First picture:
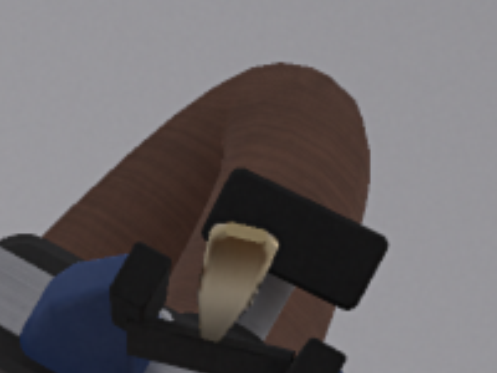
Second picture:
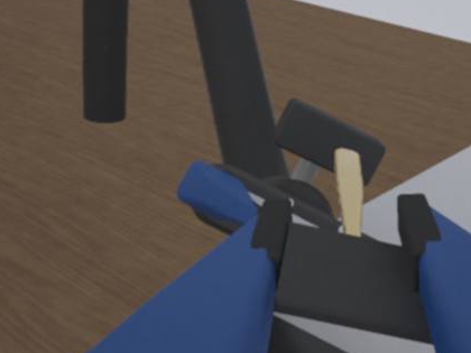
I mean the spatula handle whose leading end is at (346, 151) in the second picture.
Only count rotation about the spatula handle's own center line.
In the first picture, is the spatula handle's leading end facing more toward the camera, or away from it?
toward
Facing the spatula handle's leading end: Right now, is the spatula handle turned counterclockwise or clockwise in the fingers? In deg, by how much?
16 degrees counterclockwise
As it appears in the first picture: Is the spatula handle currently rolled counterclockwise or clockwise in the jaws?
counterclockwise
